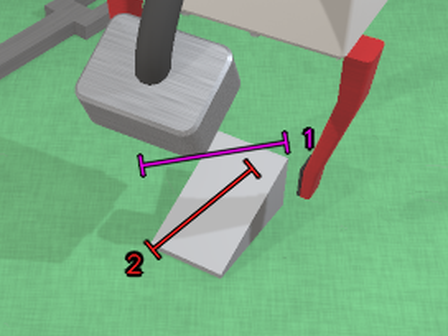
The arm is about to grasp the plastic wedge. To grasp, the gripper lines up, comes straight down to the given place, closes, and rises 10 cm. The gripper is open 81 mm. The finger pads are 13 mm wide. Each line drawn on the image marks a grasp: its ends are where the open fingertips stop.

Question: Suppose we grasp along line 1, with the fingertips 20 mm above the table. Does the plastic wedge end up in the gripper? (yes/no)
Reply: no
